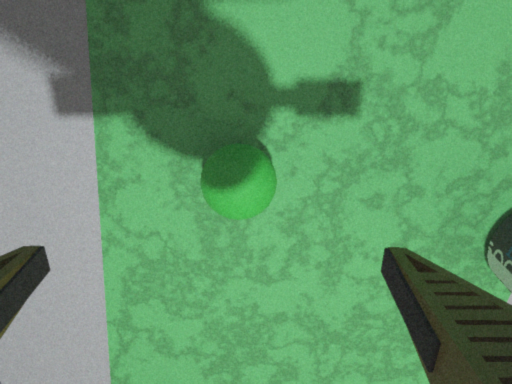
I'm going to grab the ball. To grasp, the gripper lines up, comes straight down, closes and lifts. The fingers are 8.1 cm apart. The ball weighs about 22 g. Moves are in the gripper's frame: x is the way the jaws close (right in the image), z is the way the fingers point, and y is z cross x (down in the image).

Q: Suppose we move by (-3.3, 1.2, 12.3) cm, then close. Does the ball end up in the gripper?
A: No.

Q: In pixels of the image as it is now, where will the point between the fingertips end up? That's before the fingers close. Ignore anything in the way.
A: (177, 145)

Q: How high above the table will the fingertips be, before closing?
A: 1.2 cm

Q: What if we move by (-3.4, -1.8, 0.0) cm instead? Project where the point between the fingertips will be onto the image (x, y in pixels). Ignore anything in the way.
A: (58, 190)

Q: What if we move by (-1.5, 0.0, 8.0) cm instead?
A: (199, 150)

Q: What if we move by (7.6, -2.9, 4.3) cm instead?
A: (469, 103)

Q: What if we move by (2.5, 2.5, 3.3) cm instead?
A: (299, 264)

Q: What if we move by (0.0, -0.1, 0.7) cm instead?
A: (217, 239)
